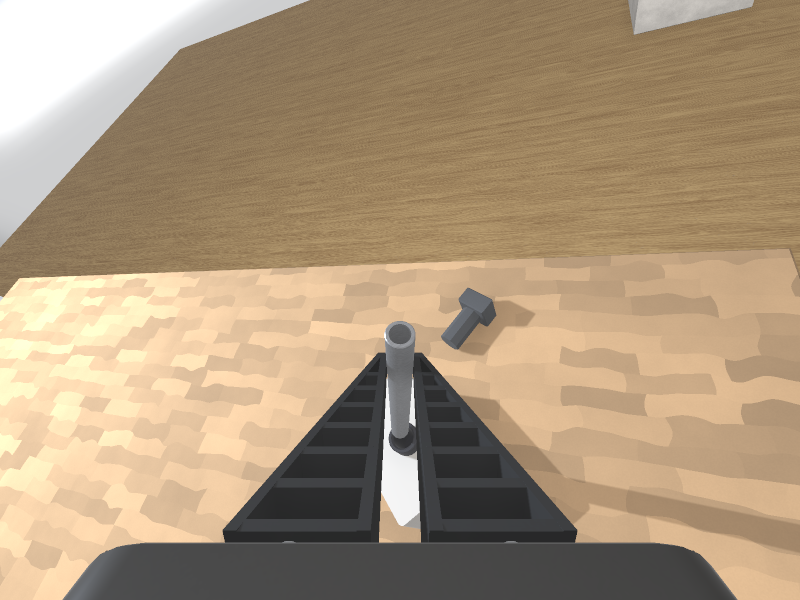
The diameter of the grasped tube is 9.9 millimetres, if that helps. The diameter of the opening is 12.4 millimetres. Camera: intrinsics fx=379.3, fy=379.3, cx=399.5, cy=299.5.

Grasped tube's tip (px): (400, 429)
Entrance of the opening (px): (402, 436)
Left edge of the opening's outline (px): (392, 437)
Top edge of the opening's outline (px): (402, 426)
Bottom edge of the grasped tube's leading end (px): (400, 438)
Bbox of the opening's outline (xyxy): [392, 426, 412, 448]
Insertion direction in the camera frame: [0.34, 0.52, 0.78]
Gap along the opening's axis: 5.0 mm
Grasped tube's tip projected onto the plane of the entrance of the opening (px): (402, 431)
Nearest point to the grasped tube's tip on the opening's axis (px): (399, 434)
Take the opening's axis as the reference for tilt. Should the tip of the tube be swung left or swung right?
It should be swung right.
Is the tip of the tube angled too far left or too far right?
Too far left
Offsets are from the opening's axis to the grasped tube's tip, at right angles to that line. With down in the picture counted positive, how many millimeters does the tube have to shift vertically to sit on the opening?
3.0 mm
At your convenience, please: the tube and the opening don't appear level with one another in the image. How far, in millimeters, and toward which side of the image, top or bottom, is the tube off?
Toward the top, 3.0 mm
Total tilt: 19.7°
